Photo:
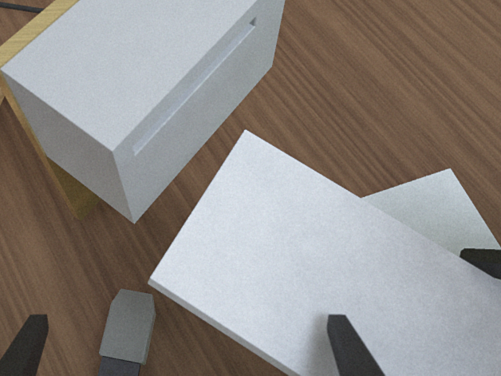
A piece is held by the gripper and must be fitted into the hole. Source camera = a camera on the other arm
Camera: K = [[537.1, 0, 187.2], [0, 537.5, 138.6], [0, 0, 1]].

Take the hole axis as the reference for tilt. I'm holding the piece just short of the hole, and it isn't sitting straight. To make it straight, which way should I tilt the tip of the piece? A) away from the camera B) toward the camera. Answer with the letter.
A
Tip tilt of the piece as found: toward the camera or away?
As found, the tip is tilted 12° toward the camera.
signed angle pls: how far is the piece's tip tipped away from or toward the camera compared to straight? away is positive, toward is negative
-12°
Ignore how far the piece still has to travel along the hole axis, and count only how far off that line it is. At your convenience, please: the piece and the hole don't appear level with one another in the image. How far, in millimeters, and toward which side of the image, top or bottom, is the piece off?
Toward the bottom, 24.7 mm
